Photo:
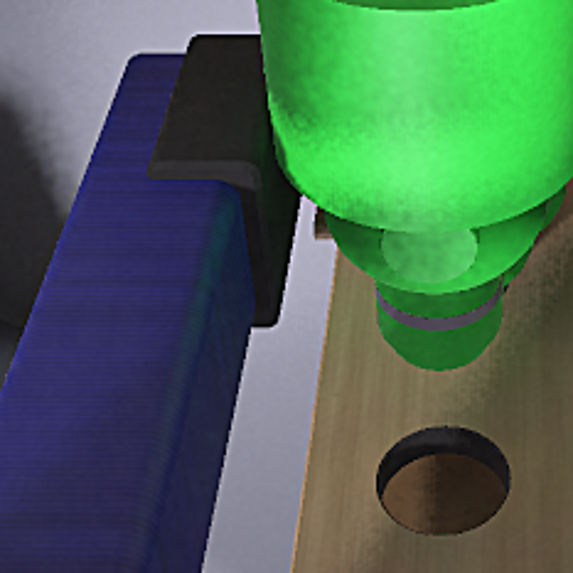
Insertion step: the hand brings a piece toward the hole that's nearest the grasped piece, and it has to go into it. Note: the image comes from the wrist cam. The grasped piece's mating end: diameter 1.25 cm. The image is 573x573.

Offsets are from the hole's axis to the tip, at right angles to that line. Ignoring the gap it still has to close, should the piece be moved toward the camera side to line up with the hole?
Yes
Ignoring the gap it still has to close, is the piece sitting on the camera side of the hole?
No
